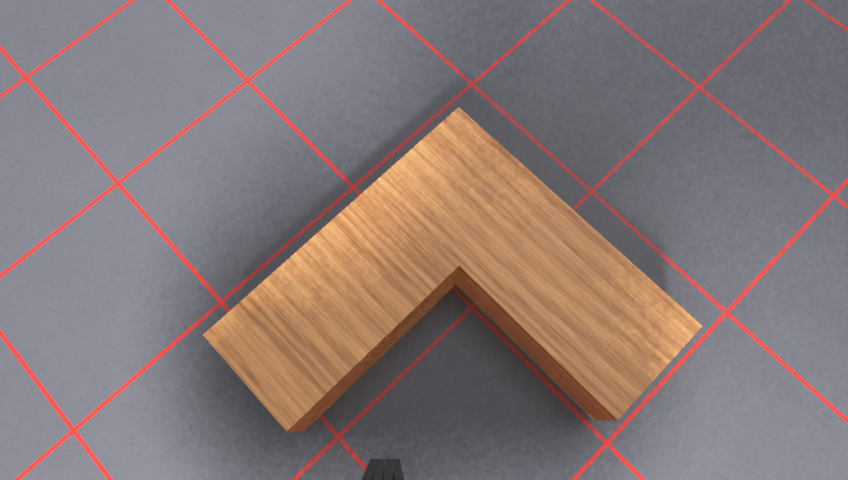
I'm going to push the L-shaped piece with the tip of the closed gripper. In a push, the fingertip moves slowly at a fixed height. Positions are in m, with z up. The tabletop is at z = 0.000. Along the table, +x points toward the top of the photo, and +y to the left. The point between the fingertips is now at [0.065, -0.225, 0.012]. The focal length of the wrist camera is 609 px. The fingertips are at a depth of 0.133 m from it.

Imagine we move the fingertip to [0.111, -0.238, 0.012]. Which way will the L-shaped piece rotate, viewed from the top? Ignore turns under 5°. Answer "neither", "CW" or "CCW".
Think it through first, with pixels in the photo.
The push goes from [385, 469] to [441, 264].
In the photo, it goes mostly up.
The center of mass is at [450, 280].
The push's line passes left of the center of mass.
Pushing up, left of the center of mass, turns it clockwise.
Answer: CW
